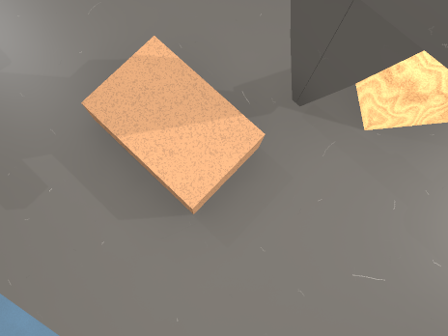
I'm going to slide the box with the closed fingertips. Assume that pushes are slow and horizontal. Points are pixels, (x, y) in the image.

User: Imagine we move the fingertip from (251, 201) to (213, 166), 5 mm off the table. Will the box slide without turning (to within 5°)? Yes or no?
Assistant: Yes
